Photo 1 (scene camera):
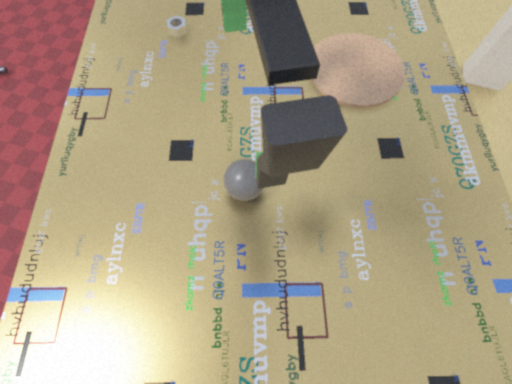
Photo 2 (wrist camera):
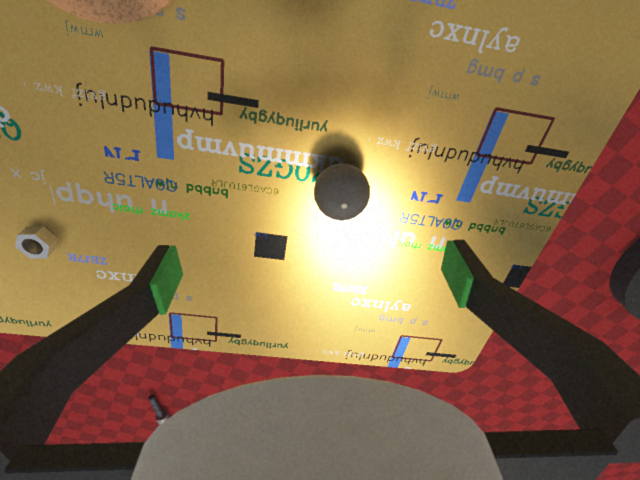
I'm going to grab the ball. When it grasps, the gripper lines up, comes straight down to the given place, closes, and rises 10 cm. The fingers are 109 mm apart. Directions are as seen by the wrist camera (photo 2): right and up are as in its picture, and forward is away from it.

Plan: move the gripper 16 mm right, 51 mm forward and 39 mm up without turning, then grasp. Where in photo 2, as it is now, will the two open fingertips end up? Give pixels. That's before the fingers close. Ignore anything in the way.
[243, 183] and [441, 180]

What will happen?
It slips out of the fingers as they lift.

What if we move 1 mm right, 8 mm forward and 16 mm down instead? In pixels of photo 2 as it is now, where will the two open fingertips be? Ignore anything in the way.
[189, 295] and [439, 290]

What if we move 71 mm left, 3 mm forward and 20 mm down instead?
[12, 308] and [272, 302]

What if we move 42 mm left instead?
[78, 259] and [343, 254]

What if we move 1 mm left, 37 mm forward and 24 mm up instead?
[205, 208] and [417, 205]

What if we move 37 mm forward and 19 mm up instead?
[206, 217] and [419, 214]

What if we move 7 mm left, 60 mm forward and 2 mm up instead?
[206, 250] and [397, 246]

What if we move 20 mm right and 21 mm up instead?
[229, 208] and [491, 203]

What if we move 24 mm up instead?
[180, 200] and [443, 196]
